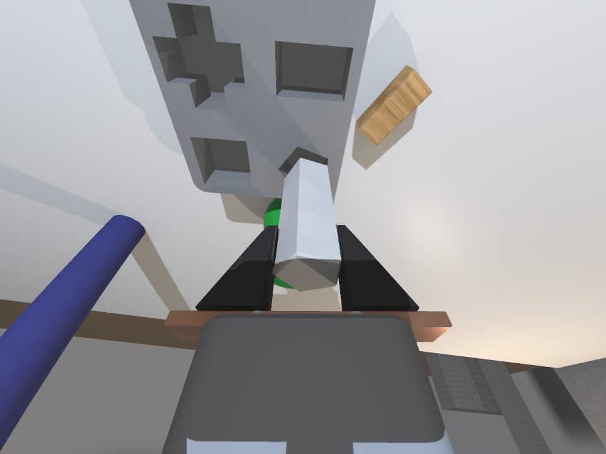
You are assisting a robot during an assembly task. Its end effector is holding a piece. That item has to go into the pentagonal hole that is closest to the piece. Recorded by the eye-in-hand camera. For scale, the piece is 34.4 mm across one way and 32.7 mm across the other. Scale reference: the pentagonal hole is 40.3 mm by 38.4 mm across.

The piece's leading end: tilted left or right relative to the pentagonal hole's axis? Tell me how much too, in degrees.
Left, 3 degrees
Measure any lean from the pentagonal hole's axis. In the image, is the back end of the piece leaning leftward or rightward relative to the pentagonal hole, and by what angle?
Rightward, 3°
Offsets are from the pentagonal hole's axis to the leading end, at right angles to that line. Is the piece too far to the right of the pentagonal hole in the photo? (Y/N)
Y
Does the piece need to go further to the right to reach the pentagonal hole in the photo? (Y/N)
N
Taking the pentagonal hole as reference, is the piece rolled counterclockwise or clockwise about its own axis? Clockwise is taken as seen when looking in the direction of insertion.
Counterclockwise
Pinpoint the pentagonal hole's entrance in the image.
[304, 171]
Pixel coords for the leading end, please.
[307, 177]
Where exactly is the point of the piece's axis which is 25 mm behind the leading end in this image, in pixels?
[308, 196]
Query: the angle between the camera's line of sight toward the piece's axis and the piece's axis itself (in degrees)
31 degrees
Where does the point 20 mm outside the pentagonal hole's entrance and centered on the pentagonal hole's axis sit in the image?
[303, 185]
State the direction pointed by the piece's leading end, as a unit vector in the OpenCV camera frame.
[0.01, -0.70, 0.71]
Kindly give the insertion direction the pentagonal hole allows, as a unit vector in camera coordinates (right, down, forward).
[0.05, -0.71, 0.71]
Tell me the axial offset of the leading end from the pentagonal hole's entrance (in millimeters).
4.6 mm
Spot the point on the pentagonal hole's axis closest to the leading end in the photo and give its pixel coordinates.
[304, 174]
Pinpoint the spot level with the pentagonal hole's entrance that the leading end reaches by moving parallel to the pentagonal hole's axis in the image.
[307, 174]
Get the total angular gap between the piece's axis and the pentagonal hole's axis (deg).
3 degrees
